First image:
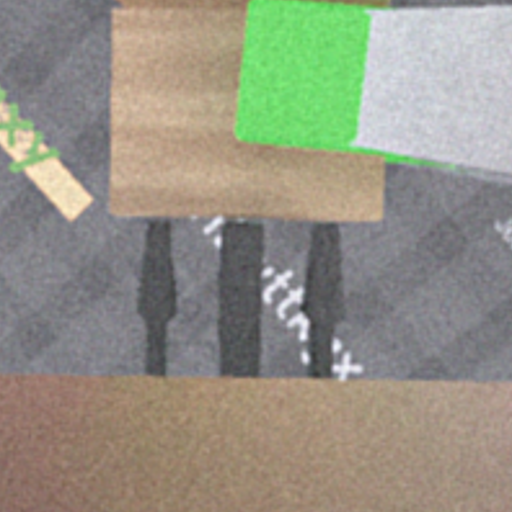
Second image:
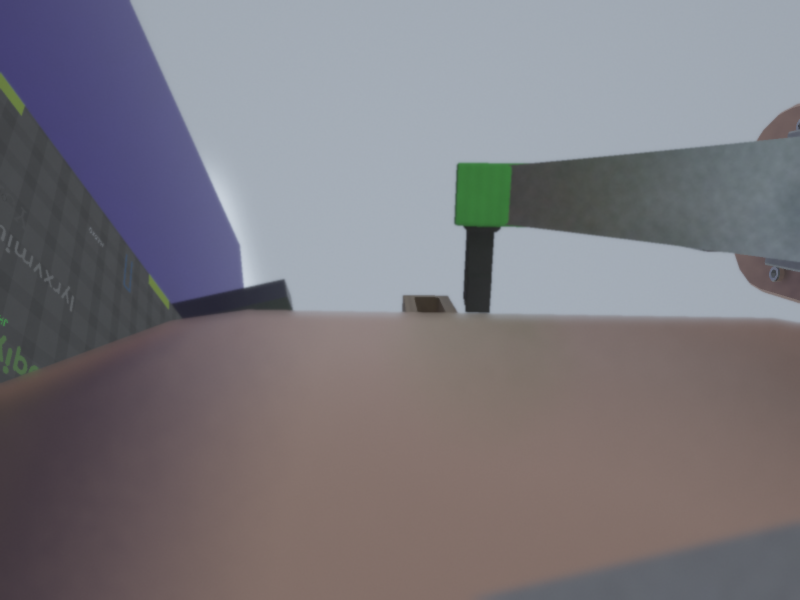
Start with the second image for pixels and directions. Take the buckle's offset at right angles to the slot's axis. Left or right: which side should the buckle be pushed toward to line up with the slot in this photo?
left
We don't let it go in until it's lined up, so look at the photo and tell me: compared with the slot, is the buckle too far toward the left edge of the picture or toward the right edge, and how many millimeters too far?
Toward the right edge, 13.8 mm
